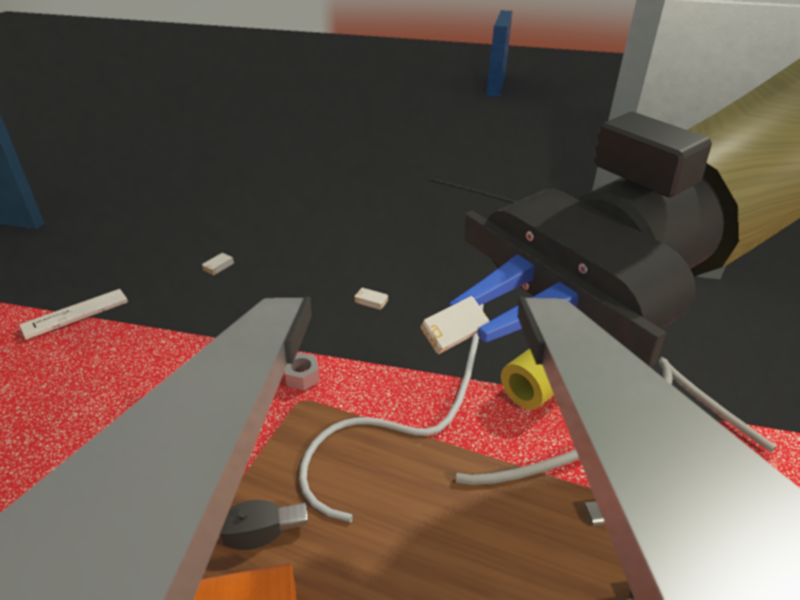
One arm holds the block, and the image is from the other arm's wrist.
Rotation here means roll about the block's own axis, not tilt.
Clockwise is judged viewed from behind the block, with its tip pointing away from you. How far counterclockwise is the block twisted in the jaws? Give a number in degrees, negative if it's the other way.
29
